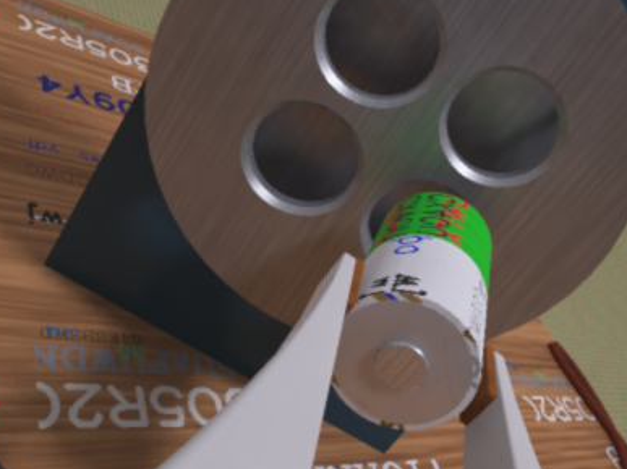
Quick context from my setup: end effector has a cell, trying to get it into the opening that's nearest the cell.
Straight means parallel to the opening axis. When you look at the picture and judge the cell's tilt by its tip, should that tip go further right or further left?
The tip should go further left.

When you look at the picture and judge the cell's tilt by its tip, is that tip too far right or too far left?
The tip is too far right.

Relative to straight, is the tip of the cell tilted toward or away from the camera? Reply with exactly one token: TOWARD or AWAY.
AWAY

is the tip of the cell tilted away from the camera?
yes

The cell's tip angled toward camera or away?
away

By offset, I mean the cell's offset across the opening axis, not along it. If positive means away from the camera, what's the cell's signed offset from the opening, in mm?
-4.3 mm

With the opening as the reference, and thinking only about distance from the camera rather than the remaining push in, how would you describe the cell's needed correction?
Further from the camera

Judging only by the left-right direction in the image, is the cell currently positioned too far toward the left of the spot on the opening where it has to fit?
No

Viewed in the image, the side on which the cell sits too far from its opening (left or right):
Right

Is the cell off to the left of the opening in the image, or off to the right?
It's off to the right.
